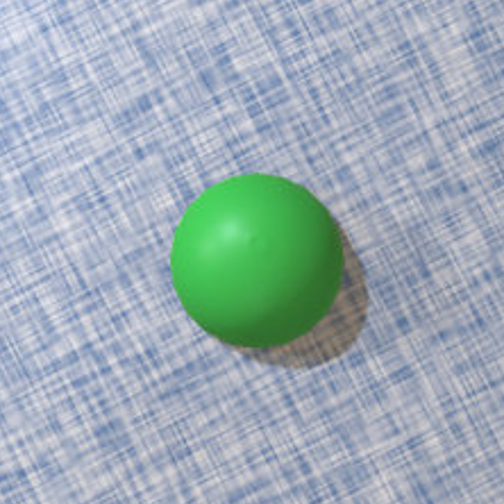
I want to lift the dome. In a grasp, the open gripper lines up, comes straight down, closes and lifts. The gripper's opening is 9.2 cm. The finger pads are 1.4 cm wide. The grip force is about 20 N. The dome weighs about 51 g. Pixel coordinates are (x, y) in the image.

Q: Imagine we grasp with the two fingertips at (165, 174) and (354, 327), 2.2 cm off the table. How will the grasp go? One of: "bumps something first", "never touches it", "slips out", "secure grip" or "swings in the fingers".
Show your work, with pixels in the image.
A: Way in: clear.
The fingers overlap it by 1.2 cm from their tips.
They meet a corner or a slope.
That's too steep for friction to hold.
Answer: slips out
